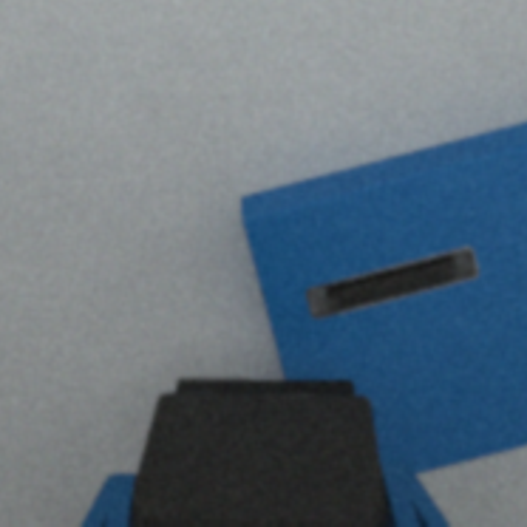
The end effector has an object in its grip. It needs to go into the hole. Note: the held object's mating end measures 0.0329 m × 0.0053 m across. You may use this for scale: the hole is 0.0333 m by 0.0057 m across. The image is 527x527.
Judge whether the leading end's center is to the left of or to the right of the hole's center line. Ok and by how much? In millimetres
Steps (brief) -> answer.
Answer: Leading end at (265, 393), hole at (392, 283)
Gap along the axis ≈ 9.1 mm
Pushed straight in, it lands at (263, 361)
Its miss has a component of 142.3 px to the left
Scale that way ≈ 5.08 px/mm
Offset = 142.3 / 5.08 = 28.0 mm
So: Left, 28.0 mm

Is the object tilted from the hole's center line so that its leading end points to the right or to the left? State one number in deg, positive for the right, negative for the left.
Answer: 4

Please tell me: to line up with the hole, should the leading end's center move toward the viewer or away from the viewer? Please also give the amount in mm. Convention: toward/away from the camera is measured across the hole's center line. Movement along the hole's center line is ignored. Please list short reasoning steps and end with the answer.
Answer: Leading end at (265, 393), hole at (392, 283)
Gap along the axis ≈ 9.1 mm
Pushed straight in, it lands at (263, 361)
Its miss has a component of 51.3 px away from the viewer
Scale that way ≈ 5.09 px/mm
Offset = 51.3 / 5.09 = 10.1 mm
So: Toward, 10.1 mm

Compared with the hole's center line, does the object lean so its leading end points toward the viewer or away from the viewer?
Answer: Away

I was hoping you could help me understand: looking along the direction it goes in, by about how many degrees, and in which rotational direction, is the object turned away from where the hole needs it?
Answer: 12° clockwise

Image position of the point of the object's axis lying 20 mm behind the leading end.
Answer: (260, 470)

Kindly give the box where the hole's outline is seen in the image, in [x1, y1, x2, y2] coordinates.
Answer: [306, 247, 478, 318]

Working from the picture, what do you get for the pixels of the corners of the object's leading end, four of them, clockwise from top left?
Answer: (177, 377), (354, 379), (355, 409), (178, 406)

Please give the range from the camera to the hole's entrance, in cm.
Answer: 18.1 cm

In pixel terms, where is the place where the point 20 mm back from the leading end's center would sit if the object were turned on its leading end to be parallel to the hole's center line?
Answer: (271, 479)
